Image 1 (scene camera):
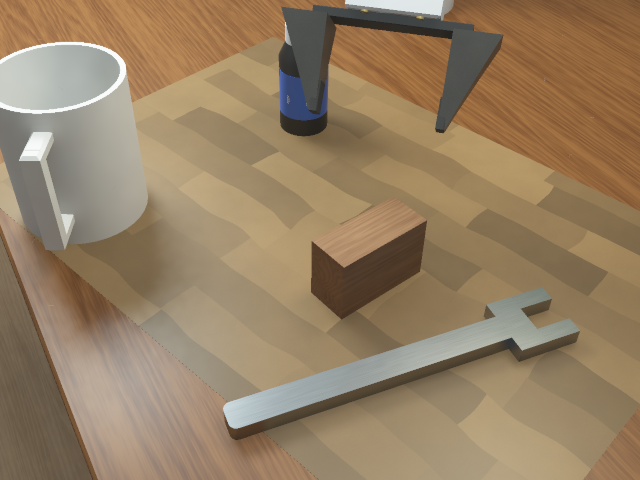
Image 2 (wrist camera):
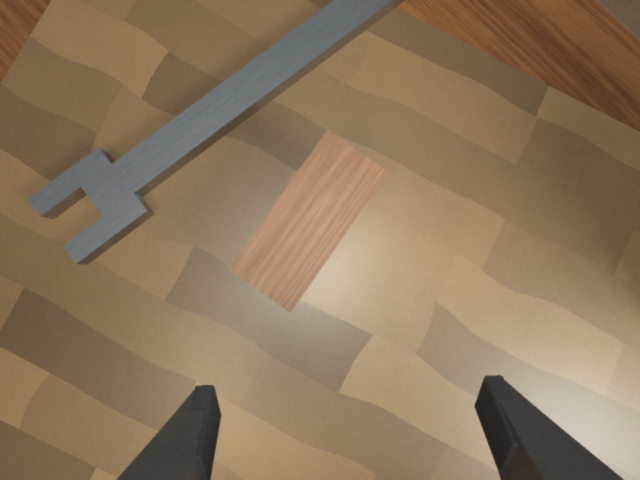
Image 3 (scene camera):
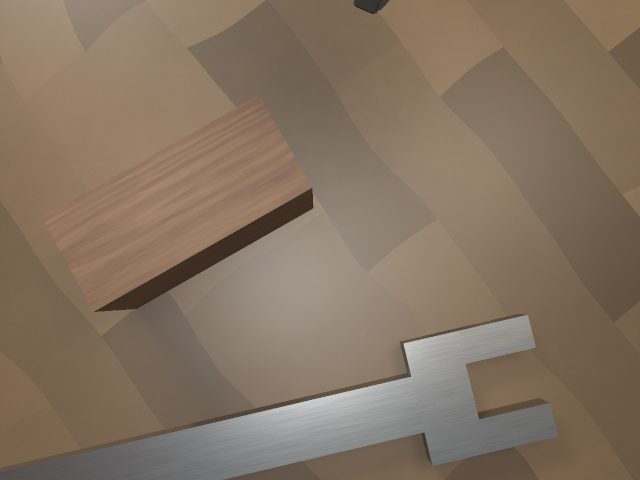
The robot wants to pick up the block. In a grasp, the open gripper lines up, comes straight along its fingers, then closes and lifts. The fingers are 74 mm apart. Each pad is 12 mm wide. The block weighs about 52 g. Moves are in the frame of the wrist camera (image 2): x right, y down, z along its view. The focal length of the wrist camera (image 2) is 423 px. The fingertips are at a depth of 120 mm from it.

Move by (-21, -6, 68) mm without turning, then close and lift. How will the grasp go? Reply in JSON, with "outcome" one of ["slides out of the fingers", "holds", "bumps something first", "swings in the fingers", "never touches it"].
{"outcome": "never touches it"}
